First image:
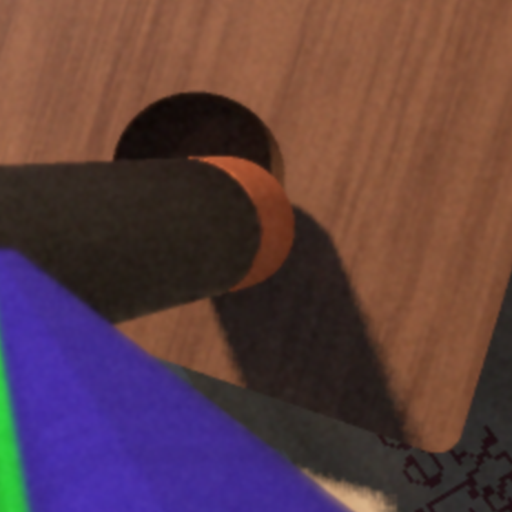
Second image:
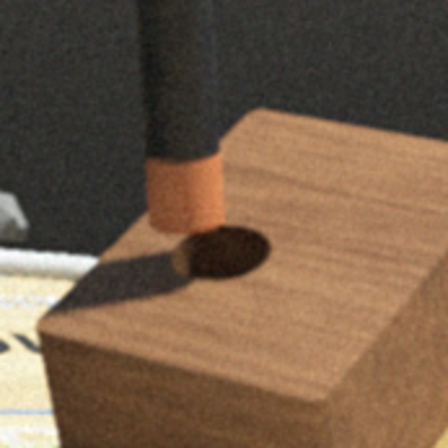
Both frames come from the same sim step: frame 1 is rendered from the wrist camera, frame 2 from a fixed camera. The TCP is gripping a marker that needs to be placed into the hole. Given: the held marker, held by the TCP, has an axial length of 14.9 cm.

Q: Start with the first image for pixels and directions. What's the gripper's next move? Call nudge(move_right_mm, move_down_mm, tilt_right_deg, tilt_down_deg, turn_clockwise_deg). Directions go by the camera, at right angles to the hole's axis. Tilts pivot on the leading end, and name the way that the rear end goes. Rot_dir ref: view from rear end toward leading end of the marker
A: nudge(-3.2, -5.2, 19, 0, 0)
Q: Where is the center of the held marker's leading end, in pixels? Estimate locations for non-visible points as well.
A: (229, 221)
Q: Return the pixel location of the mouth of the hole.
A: (197, 175)
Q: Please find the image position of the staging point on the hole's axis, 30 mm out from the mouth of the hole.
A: (206, 180)
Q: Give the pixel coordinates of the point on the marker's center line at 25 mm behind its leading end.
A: (156, 233)
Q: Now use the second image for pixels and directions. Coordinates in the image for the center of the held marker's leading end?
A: (186, 226)
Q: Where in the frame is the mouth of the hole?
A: (221, 252)
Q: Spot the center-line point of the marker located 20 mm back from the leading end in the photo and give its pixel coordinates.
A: (180, 126)
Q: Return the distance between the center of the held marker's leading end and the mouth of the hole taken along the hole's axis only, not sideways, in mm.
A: 8.1
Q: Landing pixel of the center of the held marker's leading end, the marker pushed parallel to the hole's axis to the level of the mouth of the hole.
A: (192, 261)
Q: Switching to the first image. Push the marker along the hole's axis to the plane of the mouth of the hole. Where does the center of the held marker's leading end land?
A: (226, 218)
